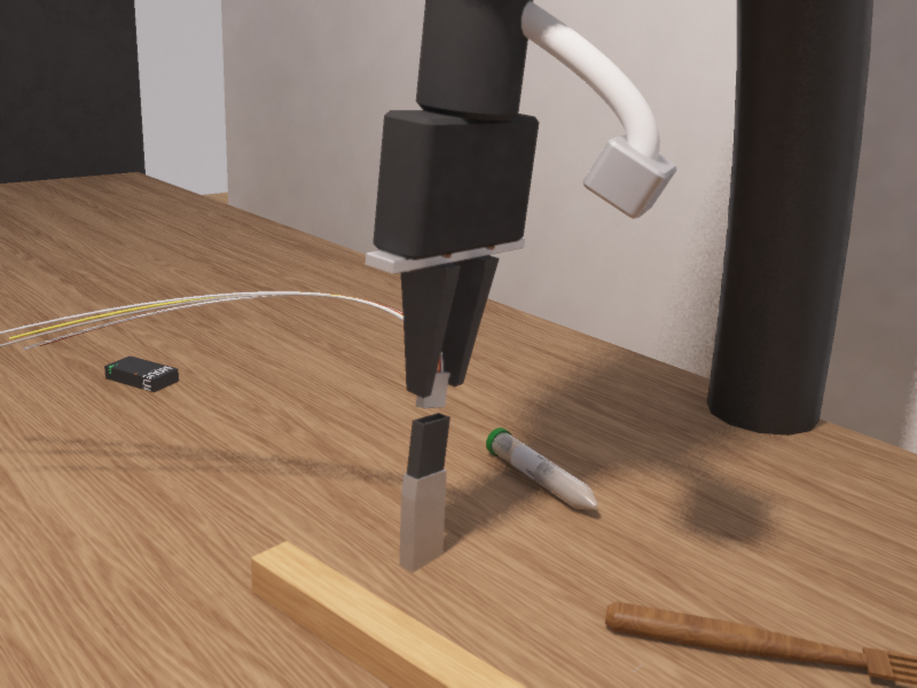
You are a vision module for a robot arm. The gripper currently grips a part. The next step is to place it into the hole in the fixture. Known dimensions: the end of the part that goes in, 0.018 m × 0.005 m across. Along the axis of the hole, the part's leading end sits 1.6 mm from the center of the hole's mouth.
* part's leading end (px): (430, 407)
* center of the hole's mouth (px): (431, 418)
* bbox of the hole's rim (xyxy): [415, 413, 447, 423]
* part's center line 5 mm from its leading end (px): (431, 397)
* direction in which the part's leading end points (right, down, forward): [-0.12, 0.99, 0.07]
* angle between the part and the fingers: 15°
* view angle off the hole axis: 71°
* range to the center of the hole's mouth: 48.0 cm
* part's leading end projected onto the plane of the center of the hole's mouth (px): (430, 410)
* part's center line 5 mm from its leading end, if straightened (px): (431, 397)
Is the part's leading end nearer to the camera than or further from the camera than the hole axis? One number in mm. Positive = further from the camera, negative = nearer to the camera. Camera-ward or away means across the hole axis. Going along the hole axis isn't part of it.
13
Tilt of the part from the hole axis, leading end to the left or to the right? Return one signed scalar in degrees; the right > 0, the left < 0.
0
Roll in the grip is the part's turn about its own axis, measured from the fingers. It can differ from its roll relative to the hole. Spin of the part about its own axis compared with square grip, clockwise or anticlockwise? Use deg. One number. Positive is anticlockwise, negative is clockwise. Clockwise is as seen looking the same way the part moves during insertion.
1
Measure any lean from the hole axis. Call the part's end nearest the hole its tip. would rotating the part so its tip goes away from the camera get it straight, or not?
yes
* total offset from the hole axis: 13 mm
